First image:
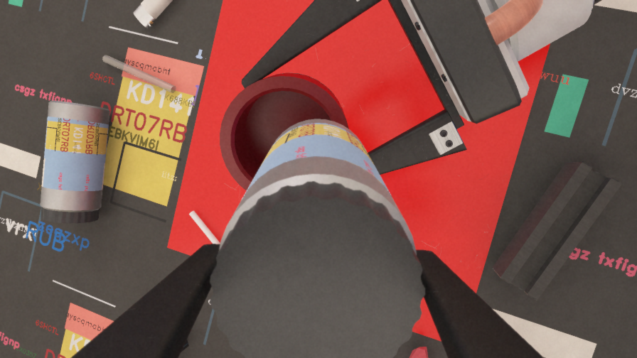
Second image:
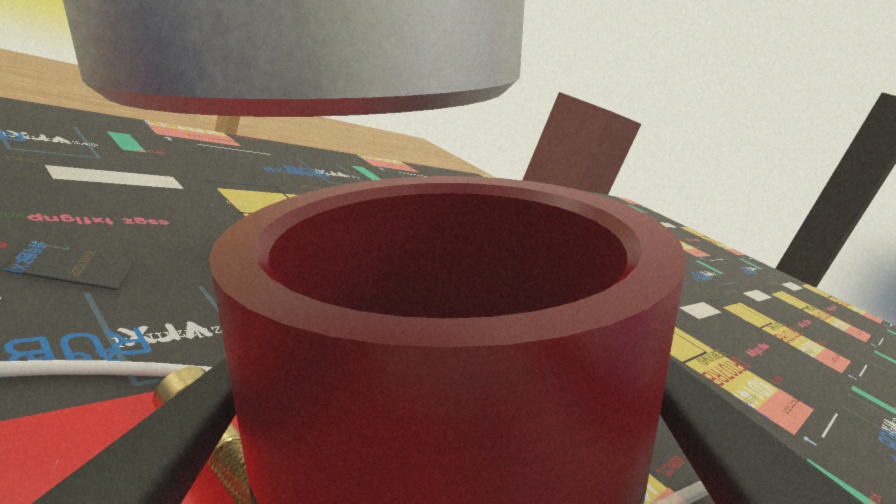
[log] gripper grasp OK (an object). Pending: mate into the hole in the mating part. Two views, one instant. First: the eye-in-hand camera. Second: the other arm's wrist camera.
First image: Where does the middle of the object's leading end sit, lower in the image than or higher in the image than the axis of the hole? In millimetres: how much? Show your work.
Leading end at x=317, y=169, hole at x=284, y=143
Gap along the axis ≈ 26.3 mm
Pushed straight in, it lands at x=318, y=157
Its miss has a component of 13.9 px down in the image
Scale that way ≈ 1.56 px/mm
Offset = 13.9 / 1.56 = 8.9 mm
Final answer: 8.9 mm lower
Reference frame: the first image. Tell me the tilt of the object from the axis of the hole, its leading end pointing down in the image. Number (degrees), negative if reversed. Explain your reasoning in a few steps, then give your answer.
Leading end at x=317, y=169
50 mm back along its center line: x=317, y=198
If it were straight, that would be at x=316, y=201
The difference has a component of 2.4 px up in the image
At about 2.13 px/mm, that's 2.4 / 2.13 = 1.1 mm
Its tail end leans asin(1.1 / 50) = 1° that way, so its leading end points down in the image
Final answer: 1
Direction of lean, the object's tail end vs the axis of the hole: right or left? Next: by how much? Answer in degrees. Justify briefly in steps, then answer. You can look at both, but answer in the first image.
Leading end at x=317, y=169
50 mm back along its center line: x=317, y=198
If it were straight, that would be at x=316, y=201
The difference has a component of 1.4 px right
At about 2.28 px/mm, that's 1.4 / 2.28 = 0.6 mm
Its tail end leans asin(0.6 / 50) = 1° that way, so its leading end points left
Final answer: 1° right
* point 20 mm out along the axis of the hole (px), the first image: x=281, y=151
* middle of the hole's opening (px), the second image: x=447, y=229
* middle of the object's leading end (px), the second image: x=319, y=86
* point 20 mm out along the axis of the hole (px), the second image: x=447, y=118
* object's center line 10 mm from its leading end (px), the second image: x=313, y=10
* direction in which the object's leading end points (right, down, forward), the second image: [-0.01, 0.92, 0.39]
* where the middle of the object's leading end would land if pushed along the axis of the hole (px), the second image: x=333, y=256
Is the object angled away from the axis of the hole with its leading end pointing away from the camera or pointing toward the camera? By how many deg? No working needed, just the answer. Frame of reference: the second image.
1° away
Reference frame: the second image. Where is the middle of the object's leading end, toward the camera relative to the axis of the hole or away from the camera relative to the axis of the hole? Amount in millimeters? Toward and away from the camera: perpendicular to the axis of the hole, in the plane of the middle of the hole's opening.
10.9 mm toward
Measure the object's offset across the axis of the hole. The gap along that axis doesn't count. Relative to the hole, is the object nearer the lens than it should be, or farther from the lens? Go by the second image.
Nearer
